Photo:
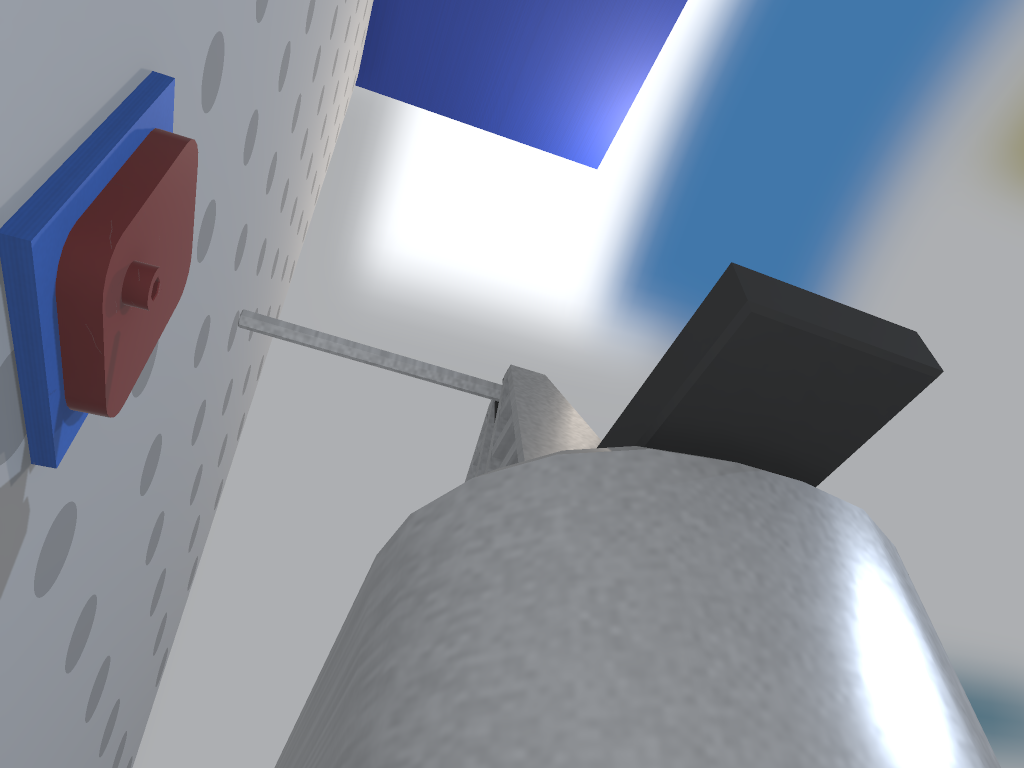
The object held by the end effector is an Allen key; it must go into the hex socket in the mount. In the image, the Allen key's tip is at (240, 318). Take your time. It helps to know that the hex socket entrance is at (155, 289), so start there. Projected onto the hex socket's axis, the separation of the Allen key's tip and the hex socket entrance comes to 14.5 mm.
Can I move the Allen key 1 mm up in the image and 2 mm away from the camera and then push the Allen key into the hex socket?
No. Tilt the Allen key's rear end 2° up in the image, pivoting on its tip. Then make that move, and push it straight in.
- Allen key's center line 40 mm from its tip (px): (457, 380)
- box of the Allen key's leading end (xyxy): [237, 309, 242, 326]
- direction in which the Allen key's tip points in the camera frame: [-0.93, -0.27, -0.26]
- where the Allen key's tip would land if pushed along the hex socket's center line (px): (151, 295)
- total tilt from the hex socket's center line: 2°
